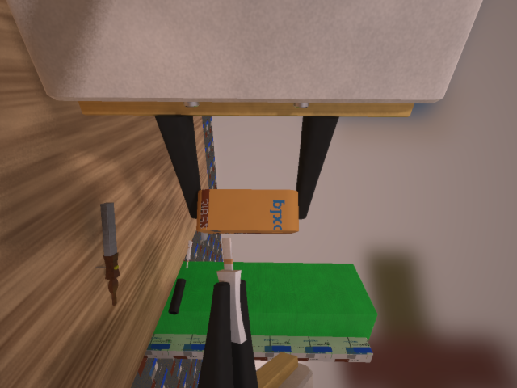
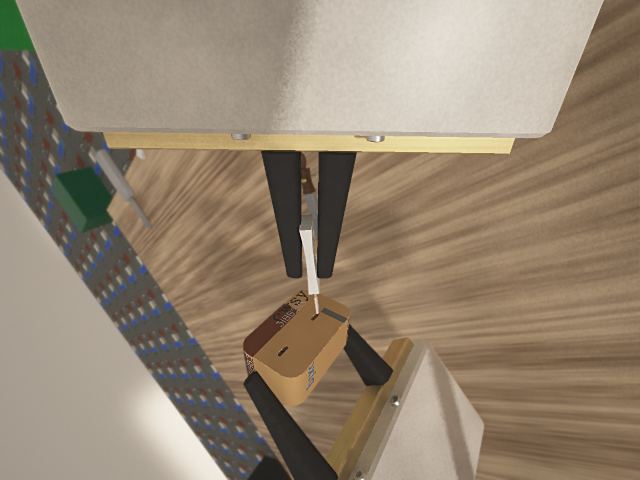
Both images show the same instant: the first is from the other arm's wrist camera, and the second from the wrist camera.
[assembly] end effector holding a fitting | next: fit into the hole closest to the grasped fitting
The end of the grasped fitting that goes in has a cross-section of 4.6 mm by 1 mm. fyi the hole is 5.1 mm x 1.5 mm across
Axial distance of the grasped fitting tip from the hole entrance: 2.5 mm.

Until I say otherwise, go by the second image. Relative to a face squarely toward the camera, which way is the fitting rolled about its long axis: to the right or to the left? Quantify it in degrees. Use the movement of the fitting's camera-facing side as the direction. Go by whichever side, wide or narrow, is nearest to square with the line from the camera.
Can't tell exactly from this view: somewhere between 17.0 degrees left and 12.0 degrees right. I'd look again from closer, or from another side.

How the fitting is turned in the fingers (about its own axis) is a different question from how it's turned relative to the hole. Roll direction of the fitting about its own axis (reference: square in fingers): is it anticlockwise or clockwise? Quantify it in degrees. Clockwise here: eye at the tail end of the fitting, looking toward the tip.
Unclear from this view: probably between 25.0 degrees clockwise and 4.0 degrees anticlockwise. A closer look or another angle would help.

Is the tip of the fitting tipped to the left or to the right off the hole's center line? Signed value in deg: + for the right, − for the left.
6.0

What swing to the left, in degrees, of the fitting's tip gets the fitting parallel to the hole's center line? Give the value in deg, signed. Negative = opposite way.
6.0

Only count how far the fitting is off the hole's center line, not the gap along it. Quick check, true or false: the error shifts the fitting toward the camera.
False

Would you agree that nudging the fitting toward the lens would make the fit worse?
No

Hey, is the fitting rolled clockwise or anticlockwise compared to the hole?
Anticlockwise

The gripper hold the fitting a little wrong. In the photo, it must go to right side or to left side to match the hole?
Left side

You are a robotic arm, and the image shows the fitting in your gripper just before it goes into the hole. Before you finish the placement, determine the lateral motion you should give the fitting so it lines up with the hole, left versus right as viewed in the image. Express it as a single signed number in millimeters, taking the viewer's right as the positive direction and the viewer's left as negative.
-0.8 mm
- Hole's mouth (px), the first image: (229, 232)
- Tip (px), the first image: (226, 237)
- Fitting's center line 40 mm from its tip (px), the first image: (233, 336)
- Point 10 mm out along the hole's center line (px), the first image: (229, 255)
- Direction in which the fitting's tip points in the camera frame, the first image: [-0.09, -0.99, 0.12]
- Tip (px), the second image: (317, 310)
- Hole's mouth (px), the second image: (315, 316)
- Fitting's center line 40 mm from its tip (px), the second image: (306, 224)
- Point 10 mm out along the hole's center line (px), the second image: (315, 297)
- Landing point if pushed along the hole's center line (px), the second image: (317, 314)
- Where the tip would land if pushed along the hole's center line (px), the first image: (226, 232)

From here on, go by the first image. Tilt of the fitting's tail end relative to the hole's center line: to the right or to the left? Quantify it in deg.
Right, 5.6 degrees

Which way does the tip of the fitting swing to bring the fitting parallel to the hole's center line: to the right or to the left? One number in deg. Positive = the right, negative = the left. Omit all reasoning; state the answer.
5.6
